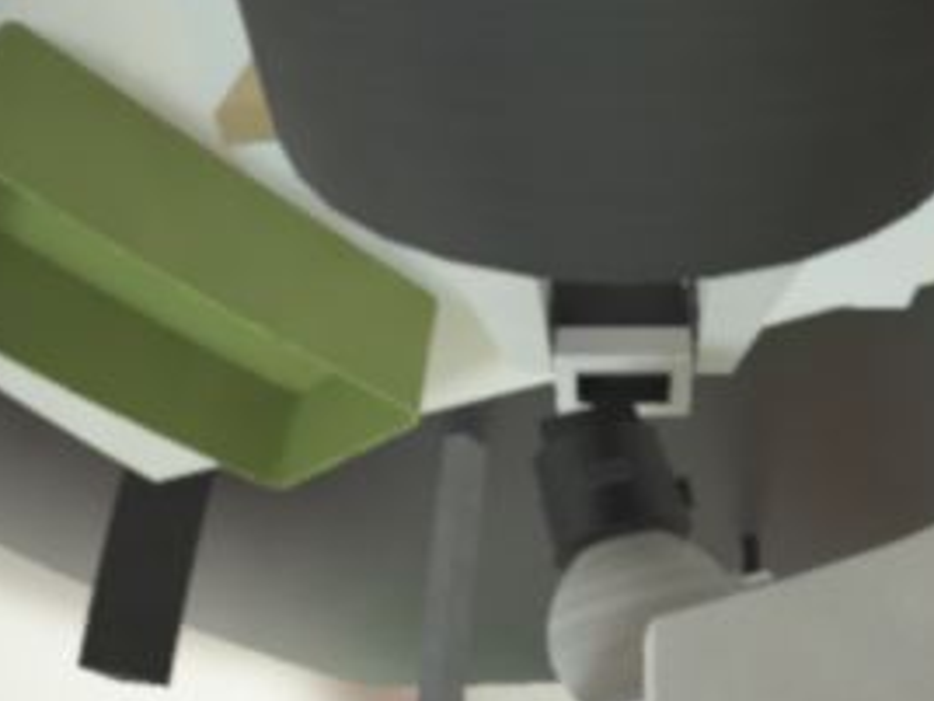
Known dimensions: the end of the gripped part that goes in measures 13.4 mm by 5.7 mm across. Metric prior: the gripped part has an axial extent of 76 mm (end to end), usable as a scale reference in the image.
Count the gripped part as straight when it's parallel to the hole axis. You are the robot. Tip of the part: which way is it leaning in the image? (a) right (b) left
b
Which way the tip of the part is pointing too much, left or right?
It points too much to the left.
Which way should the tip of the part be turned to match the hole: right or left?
Right
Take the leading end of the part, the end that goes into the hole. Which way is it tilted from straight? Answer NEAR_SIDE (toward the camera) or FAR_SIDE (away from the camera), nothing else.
NEAR_SIDE
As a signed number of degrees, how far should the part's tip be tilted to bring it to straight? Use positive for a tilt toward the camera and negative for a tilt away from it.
-8°
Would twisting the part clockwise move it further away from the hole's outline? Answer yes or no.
No
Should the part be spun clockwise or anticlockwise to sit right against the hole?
clockwise
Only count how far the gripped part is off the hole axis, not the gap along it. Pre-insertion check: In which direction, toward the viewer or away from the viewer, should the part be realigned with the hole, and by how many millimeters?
Away from the viewer, 3.9 mm
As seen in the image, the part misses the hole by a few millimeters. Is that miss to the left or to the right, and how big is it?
To the left, 5.1 mm
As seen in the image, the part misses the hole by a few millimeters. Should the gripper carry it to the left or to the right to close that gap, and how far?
To the right, 5.1 mm
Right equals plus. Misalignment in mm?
-5.1 mm
